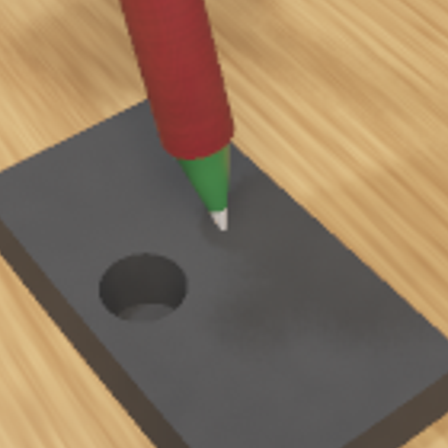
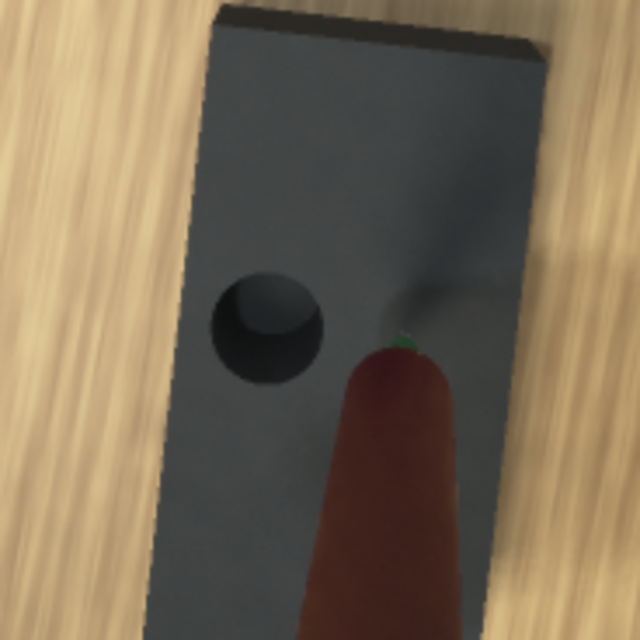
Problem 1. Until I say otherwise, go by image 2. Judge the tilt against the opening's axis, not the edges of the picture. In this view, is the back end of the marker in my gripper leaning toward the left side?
Yes
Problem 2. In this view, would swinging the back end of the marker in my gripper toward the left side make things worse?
Yes
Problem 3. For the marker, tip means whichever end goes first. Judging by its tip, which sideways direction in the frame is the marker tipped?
Right
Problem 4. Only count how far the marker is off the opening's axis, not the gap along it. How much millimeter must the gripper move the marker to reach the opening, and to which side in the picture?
26.8 mm to the left
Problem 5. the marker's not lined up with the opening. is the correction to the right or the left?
to the left
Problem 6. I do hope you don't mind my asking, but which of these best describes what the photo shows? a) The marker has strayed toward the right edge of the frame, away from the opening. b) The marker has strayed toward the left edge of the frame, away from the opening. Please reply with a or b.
a
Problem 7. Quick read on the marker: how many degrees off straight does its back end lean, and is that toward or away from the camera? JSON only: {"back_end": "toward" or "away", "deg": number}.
{"back_end": "toward", "deg": 8}
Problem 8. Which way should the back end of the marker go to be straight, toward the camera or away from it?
Away from the camera, by 8°.
